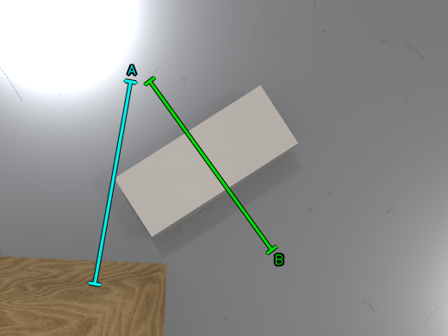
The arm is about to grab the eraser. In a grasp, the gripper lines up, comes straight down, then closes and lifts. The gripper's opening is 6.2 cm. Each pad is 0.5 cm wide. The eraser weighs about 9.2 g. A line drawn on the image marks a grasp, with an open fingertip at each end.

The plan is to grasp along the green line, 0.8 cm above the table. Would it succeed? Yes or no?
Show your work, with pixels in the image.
Open fingertips: [149, 81] and [271, 250]
Way in: clear.
The fingers overlap it by 0.3 cm from their tips.
Width at the pads: 2.0 cm
Once gripped, the pads press on it head-on.
Weight: about 9.2 g
Center of mass: [205, 164], 0.1 cm horizontally from the middle of where it's gripped
The pads can hold that.
Answer: Yes
